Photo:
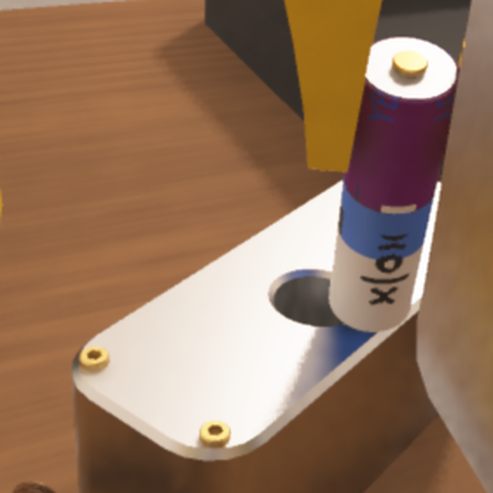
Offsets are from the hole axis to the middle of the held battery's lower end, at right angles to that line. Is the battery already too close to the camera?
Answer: Yes

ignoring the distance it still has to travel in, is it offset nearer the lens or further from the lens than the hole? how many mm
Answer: nearer the lens, 1.1 mm

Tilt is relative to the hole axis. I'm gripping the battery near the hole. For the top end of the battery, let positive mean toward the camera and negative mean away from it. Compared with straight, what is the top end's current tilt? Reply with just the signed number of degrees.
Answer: 13

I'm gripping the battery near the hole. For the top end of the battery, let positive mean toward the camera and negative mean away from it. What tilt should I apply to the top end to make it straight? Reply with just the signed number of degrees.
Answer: -13

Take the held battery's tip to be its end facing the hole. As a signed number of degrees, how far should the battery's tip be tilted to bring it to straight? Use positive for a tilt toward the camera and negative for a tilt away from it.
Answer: +13°

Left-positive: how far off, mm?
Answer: -9.4 mm
